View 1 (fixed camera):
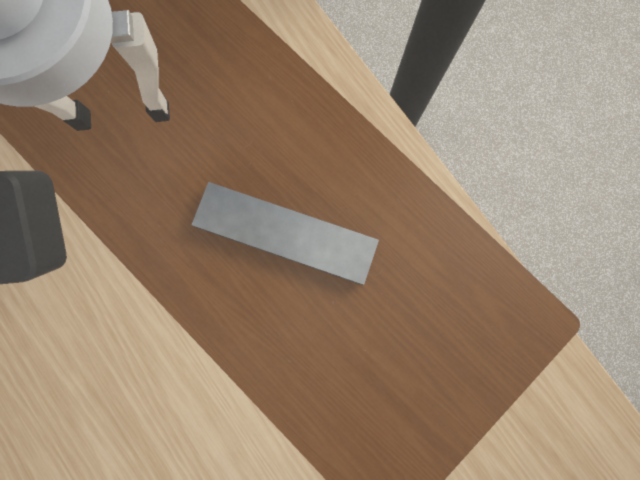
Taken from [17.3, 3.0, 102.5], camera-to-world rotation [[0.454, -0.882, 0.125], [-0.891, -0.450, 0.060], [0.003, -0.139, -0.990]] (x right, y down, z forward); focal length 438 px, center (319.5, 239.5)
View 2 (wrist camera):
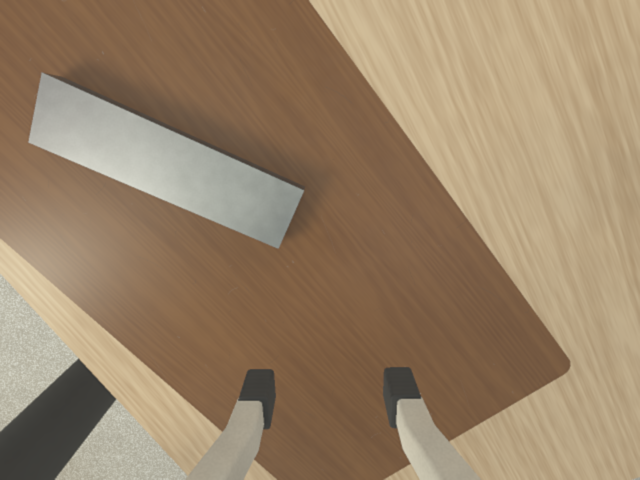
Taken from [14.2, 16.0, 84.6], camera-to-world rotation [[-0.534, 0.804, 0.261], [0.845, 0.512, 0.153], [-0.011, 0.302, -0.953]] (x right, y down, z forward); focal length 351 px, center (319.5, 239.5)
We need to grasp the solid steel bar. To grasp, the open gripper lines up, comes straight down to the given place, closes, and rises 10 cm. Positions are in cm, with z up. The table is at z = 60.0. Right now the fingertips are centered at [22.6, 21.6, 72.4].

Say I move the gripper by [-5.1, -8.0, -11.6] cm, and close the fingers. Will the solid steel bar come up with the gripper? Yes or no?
No
